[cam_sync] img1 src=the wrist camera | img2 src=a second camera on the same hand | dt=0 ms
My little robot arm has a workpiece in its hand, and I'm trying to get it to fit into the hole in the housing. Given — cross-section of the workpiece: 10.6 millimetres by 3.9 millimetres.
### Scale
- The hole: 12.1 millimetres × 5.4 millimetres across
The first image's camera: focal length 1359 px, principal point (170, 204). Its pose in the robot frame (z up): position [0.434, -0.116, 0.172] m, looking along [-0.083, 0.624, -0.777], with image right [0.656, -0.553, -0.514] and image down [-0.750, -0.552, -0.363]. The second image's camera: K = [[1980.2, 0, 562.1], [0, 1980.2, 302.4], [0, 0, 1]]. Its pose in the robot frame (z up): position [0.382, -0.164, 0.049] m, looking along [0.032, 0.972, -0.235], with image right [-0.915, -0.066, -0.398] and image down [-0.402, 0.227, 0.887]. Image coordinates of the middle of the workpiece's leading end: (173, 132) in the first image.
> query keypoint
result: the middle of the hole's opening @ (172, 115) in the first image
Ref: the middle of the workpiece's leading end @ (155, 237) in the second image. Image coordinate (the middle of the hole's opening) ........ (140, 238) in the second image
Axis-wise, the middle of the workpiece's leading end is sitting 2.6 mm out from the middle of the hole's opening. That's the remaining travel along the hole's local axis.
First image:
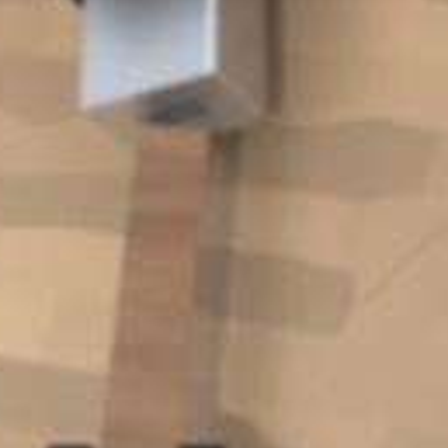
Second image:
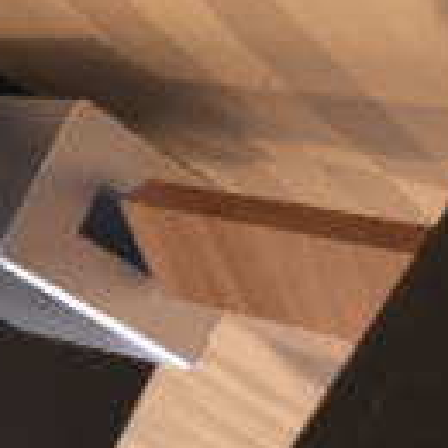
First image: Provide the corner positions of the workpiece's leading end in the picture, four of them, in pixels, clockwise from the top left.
(138, 123), (208, 129), (208, 140), (139, 134)
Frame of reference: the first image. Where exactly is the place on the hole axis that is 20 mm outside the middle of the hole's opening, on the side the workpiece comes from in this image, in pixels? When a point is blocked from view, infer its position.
(170, 236)
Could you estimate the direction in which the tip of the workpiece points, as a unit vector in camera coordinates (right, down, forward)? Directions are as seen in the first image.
[0.10, -0.92, 0.37]
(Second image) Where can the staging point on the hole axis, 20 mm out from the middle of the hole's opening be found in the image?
(252, 254)
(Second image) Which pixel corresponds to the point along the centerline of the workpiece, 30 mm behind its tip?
(359, 279)
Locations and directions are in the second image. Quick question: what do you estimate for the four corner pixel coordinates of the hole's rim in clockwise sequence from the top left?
(103, 182), (200, 243), (176, 292), (76, 233)
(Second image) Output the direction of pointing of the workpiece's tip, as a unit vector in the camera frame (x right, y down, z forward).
[-0.71, -0.14, 0.69]
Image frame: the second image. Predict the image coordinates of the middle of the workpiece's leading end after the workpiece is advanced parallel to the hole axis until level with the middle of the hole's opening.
(141, 235)
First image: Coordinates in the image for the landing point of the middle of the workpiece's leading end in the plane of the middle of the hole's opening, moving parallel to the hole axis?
(173, 116)
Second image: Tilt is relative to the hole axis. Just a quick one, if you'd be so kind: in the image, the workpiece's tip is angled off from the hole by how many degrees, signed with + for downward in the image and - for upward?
-2°
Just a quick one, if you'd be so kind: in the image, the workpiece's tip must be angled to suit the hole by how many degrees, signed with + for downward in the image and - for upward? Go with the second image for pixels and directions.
+2°
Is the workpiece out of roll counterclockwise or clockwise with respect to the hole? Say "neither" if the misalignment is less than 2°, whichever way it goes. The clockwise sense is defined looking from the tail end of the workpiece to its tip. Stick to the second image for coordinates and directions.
Clockwise
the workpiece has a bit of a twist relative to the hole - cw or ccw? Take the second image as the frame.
cw
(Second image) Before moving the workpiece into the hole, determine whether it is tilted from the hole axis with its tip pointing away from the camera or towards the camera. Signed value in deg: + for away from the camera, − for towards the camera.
-5
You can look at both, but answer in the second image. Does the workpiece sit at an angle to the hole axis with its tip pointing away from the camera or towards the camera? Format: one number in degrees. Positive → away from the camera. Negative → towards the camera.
-5
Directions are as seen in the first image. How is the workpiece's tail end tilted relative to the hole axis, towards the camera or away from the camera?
Away
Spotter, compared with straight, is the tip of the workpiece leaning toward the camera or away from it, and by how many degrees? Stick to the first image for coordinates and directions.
Toward the camera, 3°
